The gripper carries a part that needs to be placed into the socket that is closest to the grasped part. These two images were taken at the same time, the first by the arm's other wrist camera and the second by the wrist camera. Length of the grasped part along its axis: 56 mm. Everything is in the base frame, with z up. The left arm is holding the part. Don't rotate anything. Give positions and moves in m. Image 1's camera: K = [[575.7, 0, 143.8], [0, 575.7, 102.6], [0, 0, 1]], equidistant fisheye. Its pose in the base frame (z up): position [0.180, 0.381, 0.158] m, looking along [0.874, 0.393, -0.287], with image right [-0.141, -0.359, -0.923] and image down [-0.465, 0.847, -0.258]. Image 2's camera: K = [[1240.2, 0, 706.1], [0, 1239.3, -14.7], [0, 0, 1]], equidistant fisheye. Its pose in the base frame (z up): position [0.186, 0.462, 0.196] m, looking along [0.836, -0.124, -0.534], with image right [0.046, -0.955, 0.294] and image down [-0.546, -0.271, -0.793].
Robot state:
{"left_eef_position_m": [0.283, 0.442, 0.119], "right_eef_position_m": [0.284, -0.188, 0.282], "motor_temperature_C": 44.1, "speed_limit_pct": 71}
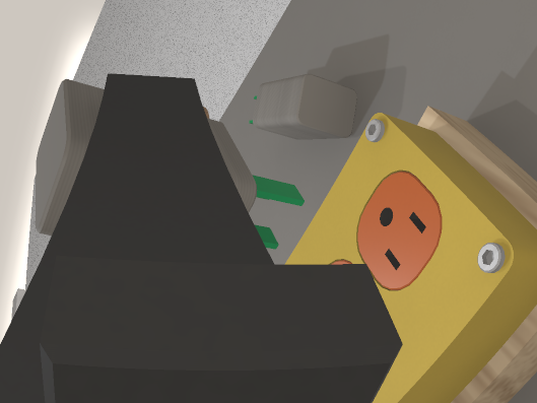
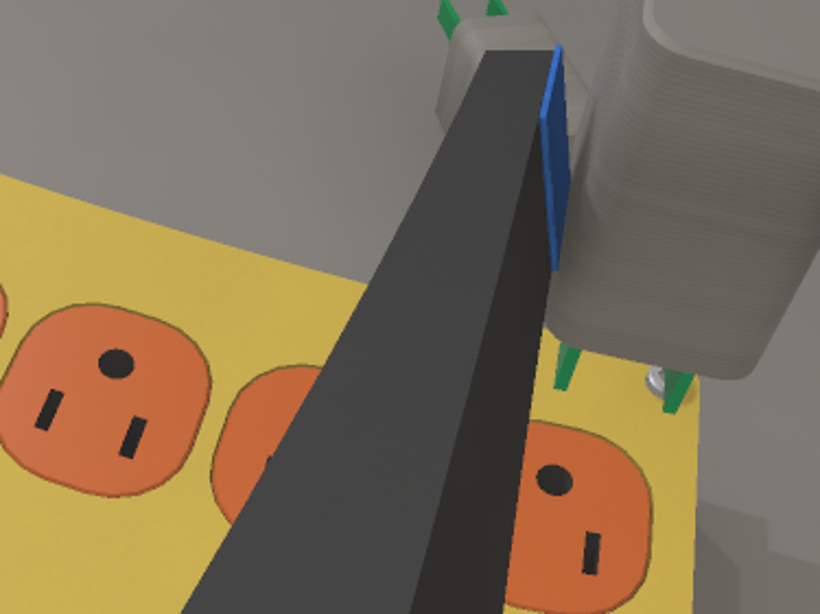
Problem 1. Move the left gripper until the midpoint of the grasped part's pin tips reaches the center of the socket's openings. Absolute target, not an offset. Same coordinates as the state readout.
[0.283, 0.442, 0.080]

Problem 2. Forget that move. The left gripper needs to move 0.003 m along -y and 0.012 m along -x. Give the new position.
[0.271, 0.439, 0.119]
